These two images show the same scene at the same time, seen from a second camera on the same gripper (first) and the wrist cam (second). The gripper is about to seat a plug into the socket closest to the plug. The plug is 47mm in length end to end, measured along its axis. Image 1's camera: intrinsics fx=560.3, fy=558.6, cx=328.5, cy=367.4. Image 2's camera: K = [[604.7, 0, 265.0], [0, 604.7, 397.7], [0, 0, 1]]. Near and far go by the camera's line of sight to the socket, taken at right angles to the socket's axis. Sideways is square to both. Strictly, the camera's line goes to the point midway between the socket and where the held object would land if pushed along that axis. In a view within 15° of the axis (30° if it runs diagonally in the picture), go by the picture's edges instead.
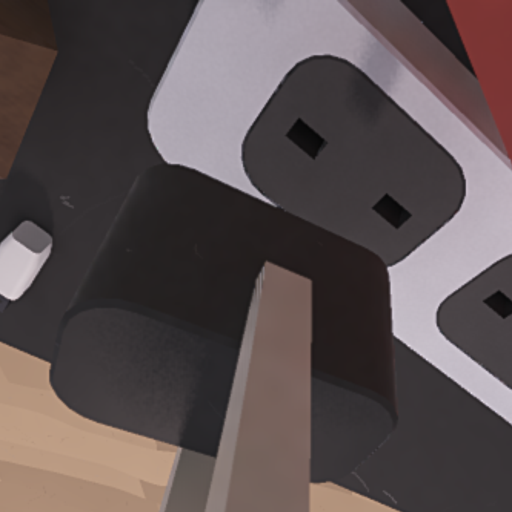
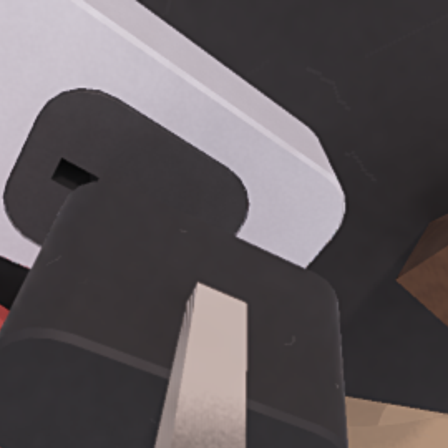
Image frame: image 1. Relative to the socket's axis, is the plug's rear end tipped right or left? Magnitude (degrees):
Right, 10°

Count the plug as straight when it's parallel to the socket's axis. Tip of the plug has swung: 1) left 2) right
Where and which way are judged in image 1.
1

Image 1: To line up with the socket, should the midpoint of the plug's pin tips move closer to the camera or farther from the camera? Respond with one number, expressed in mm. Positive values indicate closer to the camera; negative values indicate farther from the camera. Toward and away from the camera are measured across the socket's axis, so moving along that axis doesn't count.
7.0

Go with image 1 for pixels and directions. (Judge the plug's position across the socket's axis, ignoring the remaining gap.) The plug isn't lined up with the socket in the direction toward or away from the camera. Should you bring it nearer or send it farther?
Nearer

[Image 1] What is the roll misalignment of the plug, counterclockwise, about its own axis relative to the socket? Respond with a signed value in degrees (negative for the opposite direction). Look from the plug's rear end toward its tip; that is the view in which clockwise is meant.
10

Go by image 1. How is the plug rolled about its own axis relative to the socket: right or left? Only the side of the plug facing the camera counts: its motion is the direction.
Left
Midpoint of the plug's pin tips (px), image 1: [267, 212]
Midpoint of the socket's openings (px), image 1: [350, 176]
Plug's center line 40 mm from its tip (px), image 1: [235, 369]
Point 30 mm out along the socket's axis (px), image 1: [313, 267]
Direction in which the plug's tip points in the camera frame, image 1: [0.04, -0.74, 0.67]
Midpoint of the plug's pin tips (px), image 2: [205, 232]
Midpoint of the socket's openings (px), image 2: [130, 208]
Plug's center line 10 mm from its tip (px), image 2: [199, 266]
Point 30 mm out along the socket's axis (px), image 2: [132, 308]
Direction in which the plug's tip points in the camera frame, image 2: [0.04, -0.74, 0.67]
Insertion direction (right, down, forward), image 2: [-0.16, -0.73, 0.67]
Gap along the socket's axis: 13.4 mm
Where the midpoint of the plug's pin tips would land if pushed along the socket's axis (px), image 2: [199, 194]
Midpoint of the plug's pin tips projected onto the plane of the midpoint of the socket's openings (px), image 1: [287, 177]
